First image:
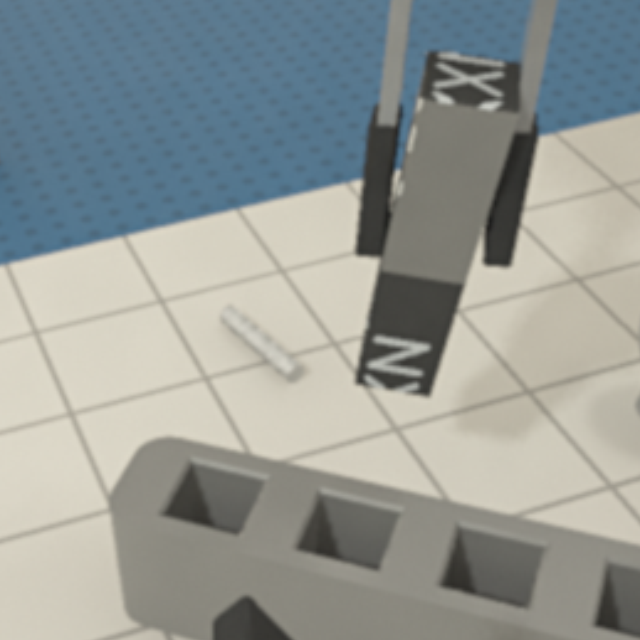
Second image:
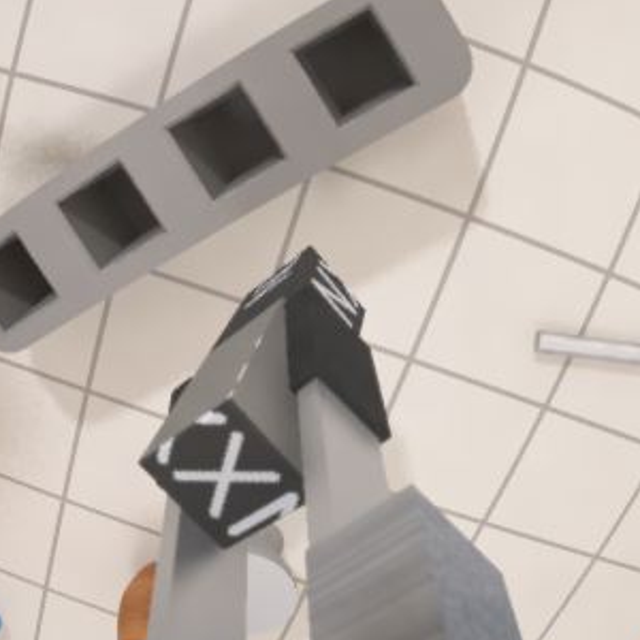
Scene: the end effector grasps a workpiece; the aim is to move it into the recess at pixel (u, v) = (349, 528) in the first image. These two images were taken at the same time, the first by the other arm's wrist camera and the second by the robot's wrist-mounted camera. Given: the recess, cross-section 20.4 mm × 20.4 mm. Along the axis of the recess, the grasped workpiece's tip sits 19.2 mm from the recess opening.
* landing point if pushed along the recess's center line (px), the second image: [311, 275]
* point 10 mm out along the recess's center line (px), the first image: [352, 498]
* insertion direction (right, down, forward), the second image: [0.15, -0.38, 0.91]
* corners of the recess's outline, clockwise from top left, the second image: [166, 130], [238, 84], [284, 158], [212, 202]
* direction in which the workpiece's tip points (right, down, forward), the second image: [0.24, -0.42, 0.88]
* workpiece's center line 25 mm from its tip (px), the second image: [285, 348]
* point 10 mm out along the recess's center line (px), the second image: [217, 149]

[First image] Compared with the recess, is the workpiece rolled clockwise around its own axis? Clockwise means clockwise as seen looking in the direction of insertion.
no

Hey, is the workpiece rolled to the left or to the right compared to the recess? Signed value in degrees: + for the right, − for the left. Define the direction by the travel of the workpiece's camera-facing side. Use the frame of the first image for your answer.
10
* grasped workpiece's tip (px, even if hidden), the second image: [306, 301]
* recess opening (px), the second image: [225, 144]

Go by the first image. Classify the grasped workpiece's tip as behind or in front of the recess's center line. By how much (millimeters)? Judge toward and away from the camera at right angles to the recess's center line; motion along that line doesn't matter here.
behind, 37.3 mm
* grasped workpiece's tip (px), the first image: [395, 367]
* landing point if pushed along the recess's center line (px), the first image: [386, 428]

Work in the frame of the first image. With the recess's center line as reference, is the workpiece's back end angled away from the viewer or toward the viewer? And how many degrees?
toward, 2 deg

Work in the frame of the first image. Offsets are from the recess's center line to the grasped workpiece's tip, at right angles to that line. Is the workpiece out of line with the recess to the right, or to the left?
right

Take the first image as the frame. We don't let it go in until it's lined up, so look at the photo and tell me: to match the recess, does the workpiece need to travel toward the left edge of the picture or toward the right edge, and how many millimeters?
Toward the left edge, 5.9 mm
